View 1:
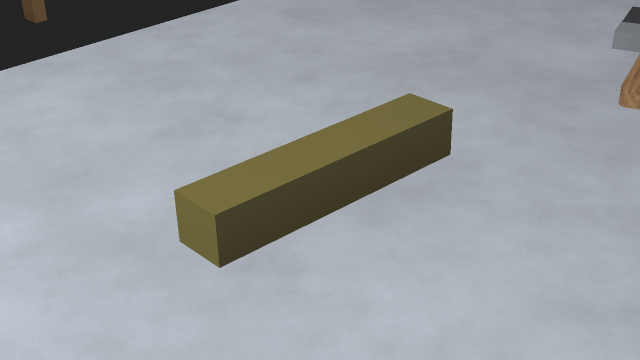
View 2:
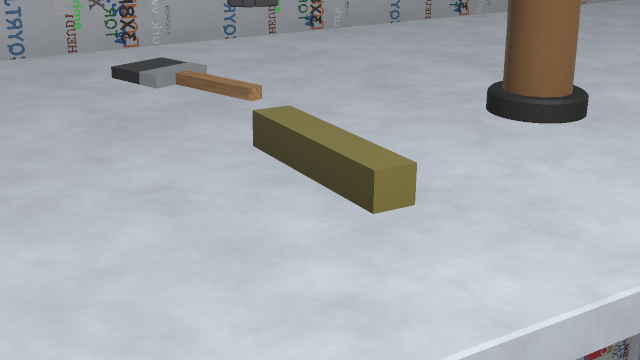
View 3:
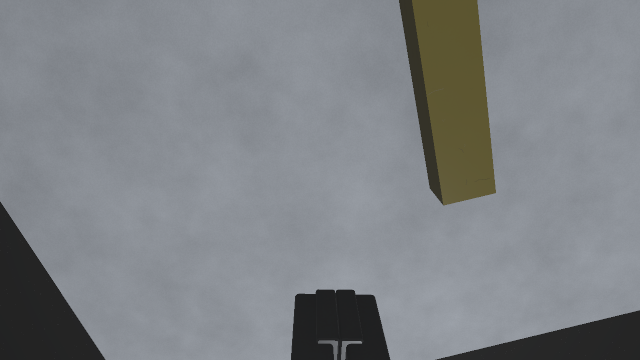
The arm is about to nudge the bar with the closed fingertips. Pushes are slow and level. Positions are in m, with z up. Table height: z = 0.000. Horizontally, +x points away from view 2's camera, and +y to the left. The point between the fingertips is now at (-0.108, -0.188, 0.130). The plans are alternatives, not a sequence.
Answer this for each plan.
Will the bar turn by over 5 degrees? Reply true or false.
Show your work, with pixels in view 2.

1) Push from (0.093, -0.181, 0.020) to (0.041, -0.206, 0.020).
Center of mass: (326, 153)
Path: (263, 106) to (291, 124)
The line of the push goes through the center of mass.
That leaves almost no lever to turn it.
Answer: false

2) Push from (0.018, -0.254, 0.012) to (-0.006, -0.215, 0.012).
Center of mass: (326, 153)
Path: (355, 143) to (302, 152)
Looking along the push, its line passes 0.017 m right of the center of mass.
Pushing on the right turns it counterclockwise.
Answer: true

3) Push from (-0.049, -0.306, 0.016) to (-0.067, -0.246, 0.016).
Center of mass: (326, 153)
Path: (436, 167) to (348, 175)
Looking along the push, its line passes 0.054 m left of the center of mass.
Pushing on the left turns it clockwise.
Answer: true
